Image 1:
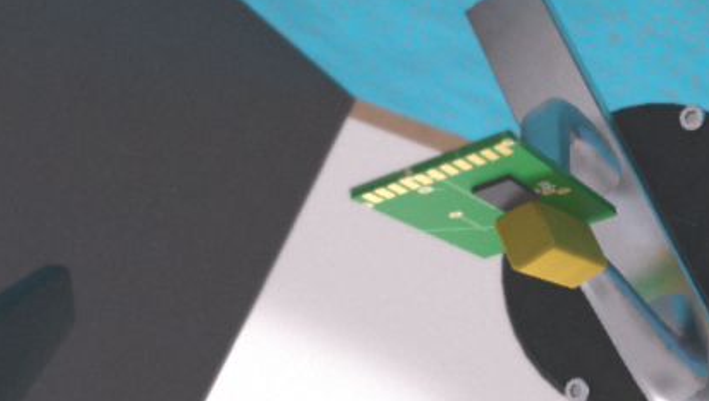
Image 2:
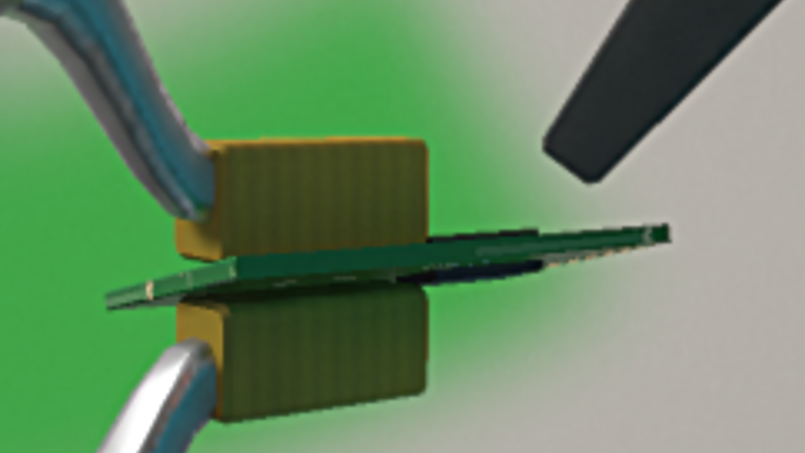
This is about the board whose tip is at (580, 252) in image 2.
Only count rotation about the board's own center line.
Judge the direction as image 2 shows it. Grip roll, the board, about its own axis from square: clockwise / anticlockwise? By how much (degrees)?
13 deg anticlockwise
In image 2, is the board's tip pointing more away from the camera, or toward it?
Away
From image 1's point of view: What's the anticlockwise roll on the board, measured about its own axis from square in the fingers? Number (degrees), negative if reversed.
-13
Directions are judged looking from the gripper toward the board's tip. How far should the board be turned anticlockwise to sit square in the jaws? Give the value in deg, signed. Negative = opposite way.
-13
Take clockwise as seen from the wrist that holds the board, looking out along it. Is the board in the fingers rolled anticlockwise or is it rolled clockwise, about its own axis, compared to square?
Anticlockwise
